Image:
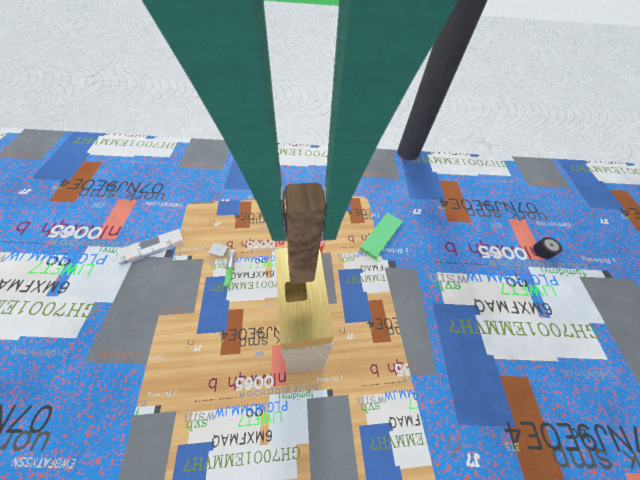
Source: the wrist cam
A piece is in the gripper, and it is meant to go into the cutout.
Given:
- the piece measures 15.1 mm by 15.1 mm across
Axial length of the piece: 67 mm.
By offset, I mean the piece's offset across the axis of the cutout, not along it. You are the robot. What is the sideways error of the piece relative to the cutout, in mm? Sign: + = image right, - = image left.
+4.3 mm
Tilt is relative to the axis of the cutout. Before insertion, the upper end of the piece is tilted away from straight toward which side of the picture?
Right
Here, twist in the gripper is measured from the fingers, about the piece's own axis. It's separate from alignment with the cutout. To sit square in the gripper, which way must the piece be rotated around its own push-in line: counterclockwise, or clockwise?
It must be rotated clockwise, by 6 degrees.
